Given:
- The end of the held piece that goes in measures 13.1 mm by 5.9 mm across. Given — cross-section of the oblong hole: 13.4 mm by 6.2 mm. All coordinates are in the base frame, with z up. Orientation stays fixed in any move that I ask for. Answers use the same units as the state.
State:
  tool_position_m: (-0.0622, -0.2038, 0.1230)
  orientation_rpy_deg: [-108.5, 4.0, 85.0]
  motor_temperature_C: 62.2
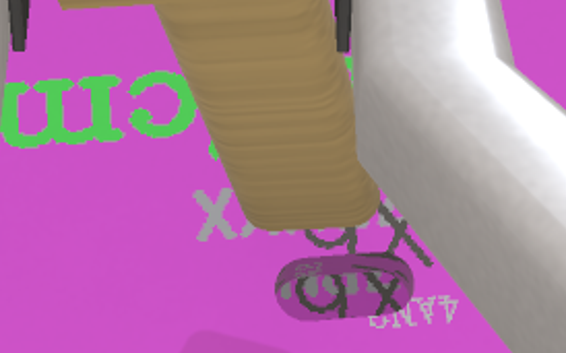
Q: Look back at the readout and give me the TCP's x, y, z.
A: (-0.0622, -0.2038, 0.1230)
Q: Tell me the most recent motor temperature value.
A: 62.2 C
